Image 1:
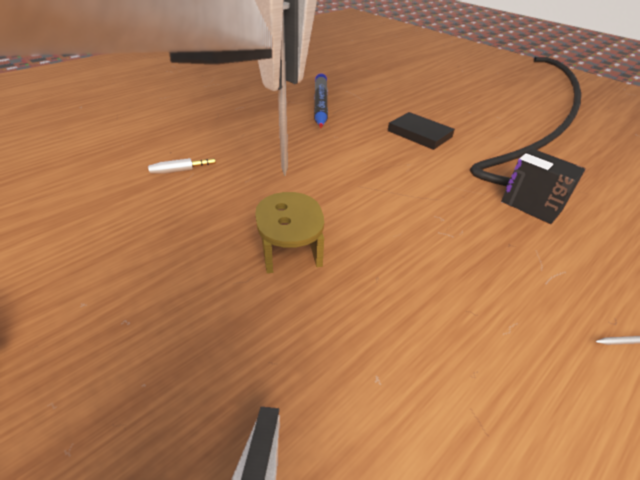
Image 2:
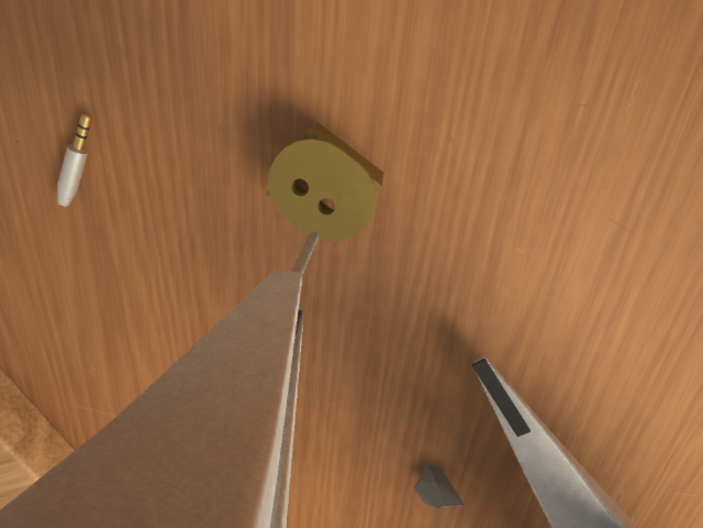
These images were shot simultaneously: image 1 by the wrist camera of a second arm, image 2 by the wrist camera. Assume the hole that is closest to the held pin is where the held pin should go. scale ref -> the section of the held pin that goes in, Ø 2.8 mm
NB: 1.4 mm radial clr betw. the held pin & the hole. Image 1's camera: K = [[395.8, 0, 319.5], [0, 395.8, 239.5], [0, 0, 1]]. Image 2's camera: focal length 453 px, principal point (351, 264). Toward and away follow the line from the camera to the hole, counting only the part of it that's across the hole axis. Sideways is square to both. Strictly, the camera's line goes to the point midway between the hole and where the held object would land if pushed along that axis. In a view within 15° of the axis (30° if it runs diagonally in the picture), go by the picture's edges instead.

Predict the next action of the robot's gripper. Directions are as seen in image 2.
It's lined up and straight, so slide it straight in.
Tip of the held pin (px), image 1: (284, 175)
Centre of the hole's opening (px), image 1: (284, 221)
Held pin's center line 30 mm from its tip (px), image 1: (282, 102)
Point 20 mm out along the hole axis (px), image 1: (283, 182)
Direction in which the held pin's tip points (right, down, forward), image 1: [-0.03, 0.75, 0.67]
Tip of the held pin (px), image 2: (315, 231)
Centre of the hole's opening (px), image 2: (326, 206)
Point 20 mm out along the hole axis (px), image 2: (316, 229)
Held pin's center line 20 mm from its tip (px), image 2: (301, 262)
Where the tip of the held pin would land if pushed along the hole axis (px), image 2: (328, 205)
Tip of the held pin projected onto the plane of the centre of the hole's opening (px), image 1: (286, 221)
